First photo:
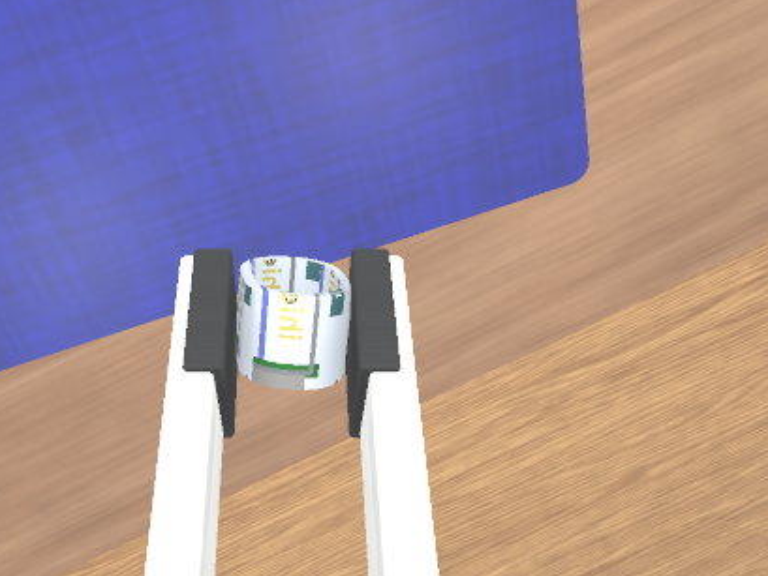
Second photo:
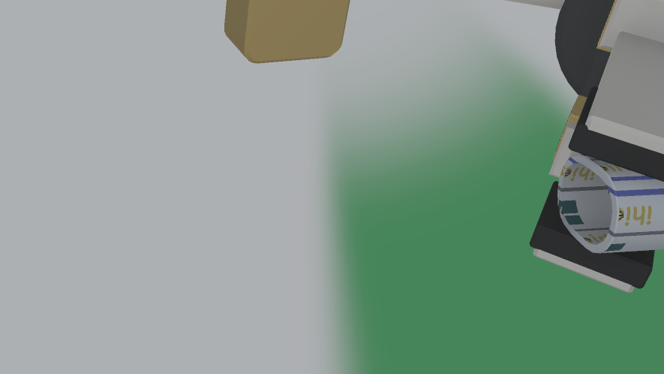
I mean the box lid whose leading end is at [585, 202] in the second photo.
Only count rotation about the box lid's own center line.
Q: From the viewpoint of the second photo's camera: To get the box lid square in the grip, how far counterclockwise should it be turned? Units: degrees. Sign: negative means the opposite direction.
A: -10
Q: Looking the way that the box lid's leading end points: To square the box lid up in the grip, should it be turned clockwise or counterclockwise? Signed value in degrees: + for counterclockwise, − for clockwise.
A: 10
